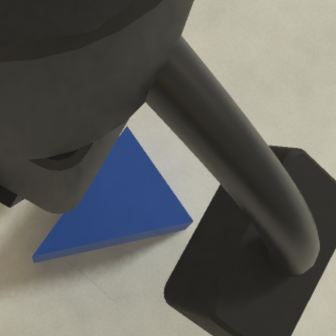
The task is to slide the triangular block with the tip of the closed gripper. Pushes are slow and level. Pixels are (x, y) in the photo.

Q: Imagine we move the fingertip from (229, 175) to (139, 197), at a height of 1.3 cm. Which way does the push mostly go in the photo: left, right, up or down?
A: left

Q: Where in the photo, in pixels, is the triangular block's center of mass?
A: (115, 205)

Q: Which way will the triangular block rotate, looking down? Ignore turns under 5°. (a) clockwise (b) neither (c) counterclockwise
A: b
